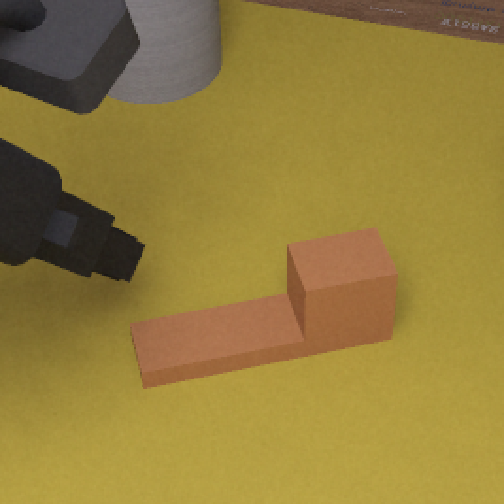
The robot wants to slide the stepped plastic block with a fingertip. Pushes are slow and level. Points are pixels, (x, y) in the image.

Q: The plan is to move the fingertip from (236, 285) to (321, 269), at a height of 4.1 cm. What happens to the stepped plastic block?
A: It slides along with almost no turn.

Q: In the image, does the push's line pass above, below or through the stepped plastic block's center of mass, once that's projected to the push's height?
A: Through it

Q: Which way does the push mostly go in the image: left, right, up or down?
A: right
